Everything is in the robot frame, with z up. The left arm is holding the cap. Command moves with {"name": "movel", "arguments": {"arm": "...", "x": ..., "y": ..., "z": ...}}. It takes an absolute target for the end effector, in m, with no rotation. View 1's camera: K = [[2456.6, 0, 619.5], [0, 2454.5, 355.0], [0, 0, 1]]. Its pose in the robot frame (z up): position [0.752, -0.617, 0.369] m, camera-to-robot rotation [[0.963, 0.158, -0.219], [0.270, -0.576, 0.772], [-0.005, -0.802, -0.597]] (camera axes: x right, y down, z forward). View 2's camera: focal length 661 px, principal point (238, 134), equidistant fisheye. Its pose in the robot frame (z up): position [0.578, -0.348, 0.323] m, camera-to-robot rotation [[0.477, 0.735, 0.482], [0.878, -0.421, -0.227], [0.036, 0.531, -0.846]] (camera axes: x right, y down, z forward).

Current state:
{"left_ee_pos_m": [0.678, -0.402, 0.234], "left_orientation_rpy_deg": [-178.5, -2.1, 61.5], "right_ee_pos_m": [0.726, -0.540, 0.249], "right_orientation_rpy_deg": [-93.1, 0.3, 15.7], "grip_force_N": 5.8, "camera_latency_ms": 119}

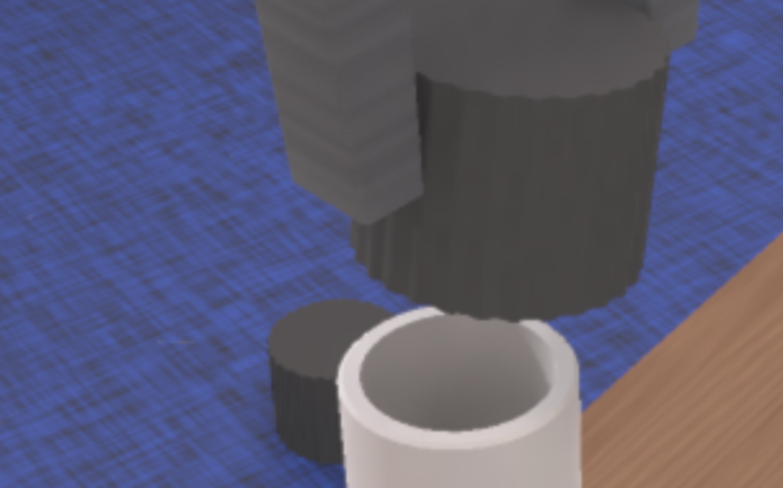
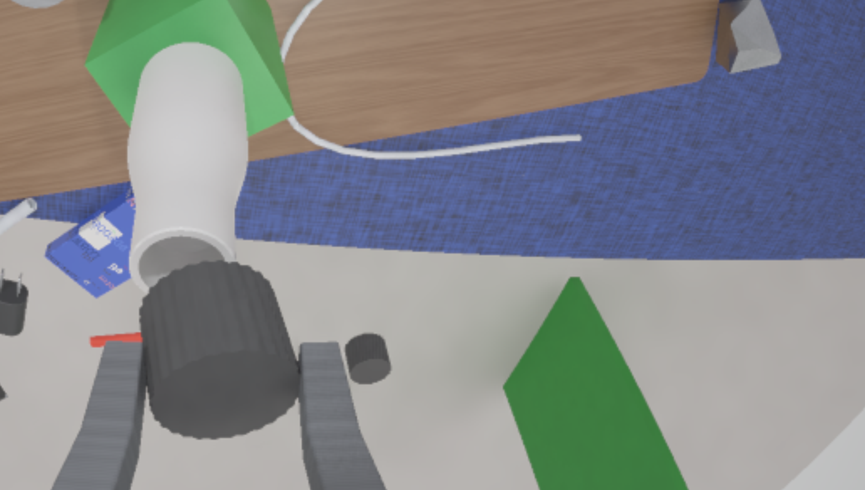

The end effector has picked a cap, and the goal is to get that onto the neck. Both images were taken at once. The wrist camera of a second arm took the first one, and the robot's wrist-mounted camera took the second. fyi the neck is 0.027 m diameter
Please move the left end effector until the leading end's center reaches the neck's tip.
{"name": "movel", "arguments": {"arm": "left", "x": 0.675, "y": -0.407, "z": 0.220}}
